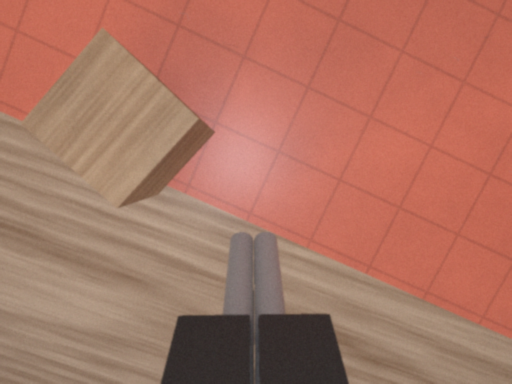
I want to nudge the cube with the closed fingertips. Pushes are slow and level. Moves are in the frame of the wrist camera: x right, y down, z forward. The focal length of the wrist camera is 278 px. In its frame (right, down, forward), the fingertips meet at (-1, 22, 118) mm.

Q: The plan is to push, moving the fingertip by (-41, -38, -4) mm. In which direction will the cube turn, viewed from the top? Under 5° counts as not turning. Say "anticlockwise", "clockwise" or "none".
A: none

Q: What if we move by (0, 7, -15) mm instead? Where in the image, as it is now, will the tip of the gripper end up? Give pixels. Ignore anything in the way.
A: (253, 271)

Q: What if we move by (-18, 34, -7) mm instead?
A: (209, 332)

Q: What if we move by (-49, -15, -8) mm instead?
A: (128, 211)
